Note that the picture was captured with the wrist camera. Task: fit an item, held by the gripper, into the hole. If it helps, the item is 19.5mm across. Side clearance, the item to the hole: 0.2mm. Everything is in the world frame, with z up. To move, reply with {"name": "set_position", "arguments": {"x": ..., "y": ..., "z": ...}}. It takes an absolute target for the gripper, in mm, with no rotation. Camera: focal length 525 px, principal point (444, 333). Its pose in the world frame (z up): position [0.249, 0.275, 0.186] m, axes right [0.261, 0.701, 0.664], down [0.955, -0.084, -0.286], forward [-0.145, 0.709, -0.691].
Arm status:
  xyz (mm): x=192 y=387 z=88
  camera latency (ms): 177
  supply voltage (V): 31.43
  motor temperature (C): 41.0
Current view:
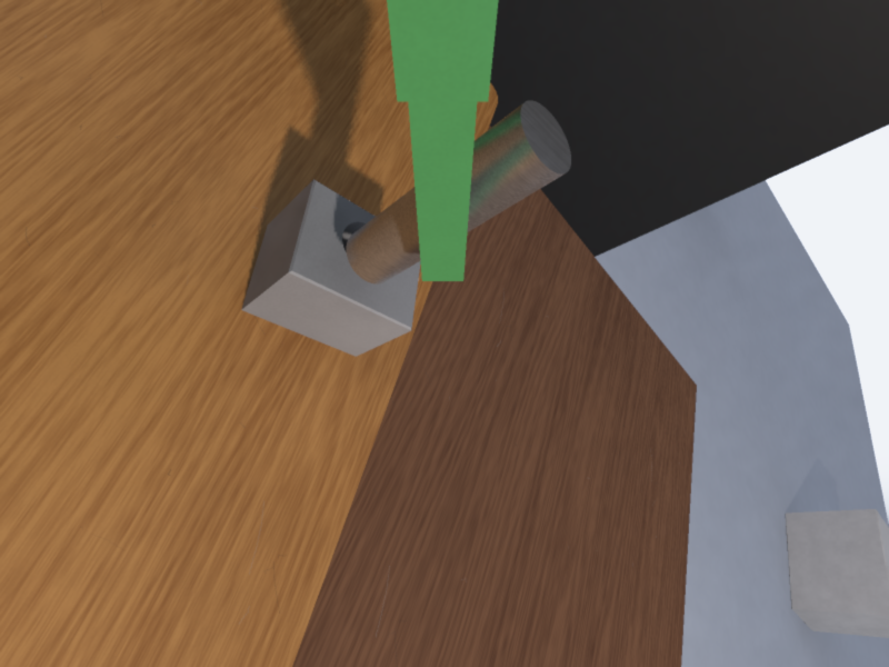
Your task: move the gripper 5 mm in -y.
{"name": "set_position", "arguments": {"x": 192, "y": 382, "z": 88}}

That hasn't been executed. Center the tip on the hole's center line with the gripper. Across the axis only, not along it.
{"name": "set_position", "arguments": {"x": 182, "y": 397, "z": 88}}
